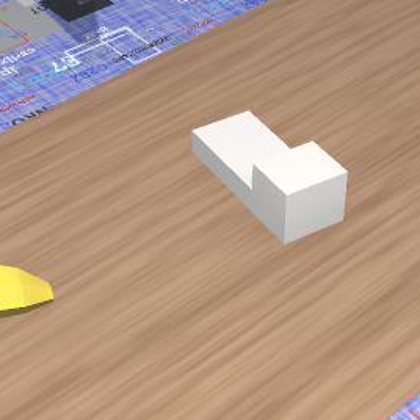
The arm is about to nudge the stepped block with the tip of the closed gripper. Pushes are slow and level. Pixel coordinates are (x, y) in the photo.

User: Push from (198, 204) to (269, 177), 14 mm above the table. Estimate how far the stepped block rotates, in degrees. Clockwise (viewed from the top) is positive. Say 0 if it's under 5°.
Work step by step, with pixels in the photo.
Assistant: In the photo, it goes mostly right.
The center of mass is at (274, 175).
The push's line passes through the center of mass.
Pushing right, through the center of mass, slides it with almost no turn.
Answer: 0
